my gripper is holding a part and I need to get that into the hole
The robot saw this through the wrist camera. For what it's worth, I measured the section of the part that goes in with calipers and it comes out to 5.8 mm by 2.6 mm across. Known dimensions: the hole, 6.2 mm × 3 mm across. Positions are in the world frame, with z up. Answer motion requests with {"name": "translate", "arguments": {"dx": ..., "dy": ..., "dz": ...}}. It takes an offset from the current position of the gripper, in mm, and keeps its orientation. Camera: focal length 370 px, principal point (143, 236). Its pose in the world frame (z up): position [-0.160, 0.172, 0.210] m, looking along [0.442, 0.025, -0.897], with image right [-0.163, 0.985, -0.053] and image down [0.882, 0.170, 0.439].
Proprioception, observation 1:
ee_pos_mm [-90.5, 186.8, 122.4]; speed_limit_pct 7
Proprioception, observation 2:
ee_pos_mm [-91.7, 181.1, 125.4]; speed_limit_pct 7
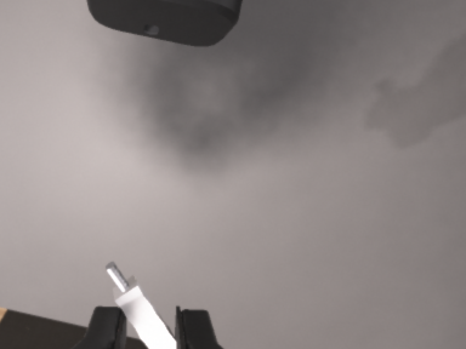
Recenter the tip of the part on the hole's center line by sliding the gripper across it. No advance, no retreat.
{"name": "translate", "arguments": {"dx": 0.5, "dy": 0.6, "dz": -2.1}}

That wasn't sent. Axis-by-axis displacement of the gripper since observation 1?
[-1.2, -5.7, 3.0]

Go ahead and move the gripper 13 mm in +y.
{"name": "translate", "arguments": {"dx": 0.0, "dy": 13.0, "dz": 0.0}}
